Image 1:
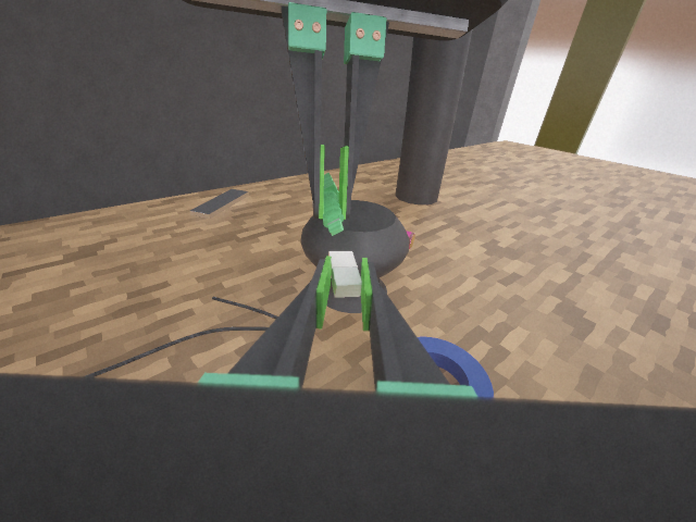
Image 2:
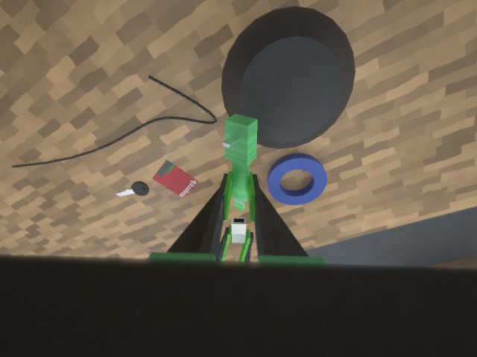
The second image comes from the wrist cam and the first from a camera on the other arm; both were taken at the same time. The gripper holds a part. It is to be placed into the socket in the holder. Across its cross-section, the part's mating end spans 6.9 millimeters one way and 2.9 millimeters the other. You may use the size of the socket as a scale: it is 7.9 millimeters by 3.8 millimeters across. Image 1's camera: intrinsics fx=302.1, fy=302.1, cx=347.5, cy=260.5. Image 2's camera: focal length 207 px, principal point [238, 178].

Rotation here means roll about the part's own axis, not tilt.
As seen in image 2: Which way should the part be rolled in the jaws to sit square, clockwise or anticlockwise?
anticlockwise

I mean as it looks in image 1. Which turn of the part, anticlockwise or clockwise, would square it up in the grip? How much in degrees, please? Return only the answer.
clockwise, 31°
